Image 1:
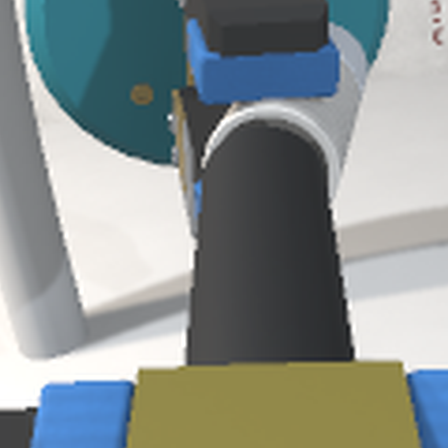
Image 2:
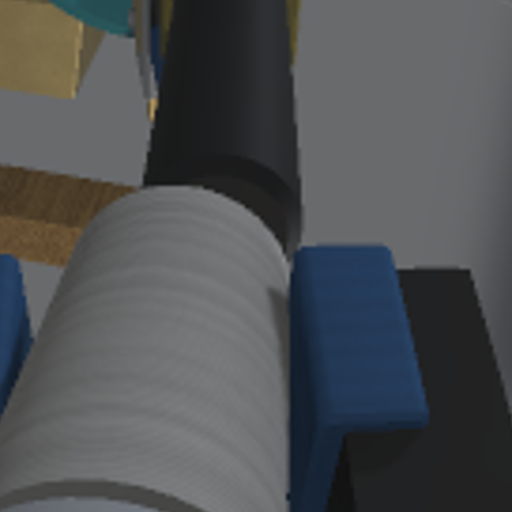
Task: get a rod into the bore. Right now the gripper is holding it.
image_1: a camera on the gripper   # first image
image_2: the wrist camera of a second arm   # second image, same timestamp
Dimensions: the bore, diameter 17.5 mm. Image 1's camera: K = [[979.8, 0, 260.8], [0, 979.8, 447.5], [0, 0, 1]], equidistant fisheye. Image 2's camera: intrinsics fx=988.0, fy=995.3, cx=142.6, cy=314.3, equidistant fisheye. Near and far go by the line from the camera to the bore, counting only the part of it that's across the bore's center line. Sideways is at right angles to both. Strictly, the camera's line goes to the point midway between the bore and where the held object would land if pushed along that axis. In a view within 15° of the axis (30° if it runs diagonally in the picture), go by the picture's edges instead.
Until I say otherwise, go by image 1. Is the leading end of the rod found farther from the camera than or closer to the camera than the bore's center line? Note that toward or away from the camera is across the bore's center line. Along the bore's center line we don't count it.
closer
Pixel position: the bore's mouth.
x=270, y=172
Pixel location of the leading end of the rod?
x=263, y=178
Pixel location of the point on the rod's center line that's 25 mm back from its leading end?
x=266, y=264
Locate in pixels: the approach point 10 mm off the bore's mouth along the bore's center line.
x=259, y=197
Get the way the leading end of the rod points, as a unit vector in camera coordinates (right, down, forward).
[-0.01, -0.64, 0.77]
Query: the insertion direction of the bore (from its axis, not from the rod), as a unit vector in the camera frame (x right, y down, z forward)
[0.17, -0.60, 0.78]
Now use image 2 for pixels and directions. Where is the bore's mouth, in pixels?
x=179, y=287
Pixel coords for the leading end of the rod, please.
x=219, y=234
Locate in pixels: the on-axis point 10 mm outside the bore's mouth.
x=189, y=239
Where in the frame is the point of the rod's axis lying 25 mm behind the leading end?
x=225, y=112
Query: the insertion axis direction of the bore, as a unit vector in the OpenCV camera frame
[-0.13, 0.50, -0.85]
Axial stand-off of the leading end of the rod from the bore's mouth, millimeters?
10.2 mm
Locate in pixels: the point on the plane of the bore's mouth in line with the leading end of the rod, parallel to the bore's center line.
x=211, y=283
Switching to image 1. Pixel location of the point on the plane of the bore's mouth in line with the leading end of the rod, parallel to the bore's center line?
x=275, y=153
